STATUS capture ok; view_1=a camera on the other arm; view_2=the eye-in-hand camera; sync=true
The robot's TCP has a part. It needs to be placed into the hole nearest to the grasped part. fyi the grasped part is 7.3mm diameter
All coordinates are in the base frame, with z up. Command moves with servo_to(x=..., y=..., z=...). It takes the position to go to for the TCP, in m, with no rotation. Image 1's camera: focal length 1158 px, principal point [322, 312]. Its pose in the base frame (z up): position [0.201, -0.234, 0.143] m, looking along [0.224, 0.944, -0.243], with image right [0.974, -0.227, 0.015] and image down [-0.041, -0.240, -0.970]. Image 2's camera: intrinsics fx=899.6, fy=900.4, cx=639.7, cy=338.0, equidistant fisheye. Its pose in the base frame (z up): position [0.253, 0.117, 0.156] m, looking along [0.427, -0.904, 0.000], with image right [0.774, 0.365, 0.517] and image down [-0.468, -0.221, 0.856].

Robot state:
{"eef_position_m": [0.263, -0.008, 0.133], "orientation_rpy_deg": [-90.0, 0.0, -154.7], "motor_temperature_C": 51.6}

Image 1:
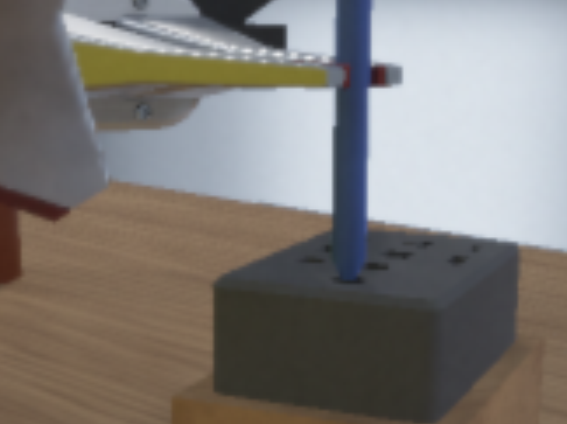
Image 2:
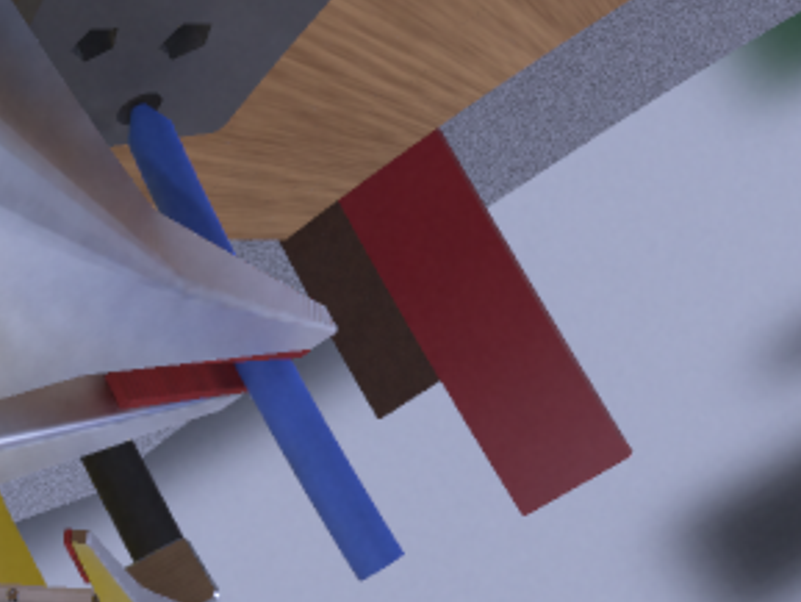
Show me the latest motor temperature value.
51.6 C
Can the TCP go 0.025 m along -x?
servo_to(x=0.238, y=-0.008, z=0.133)
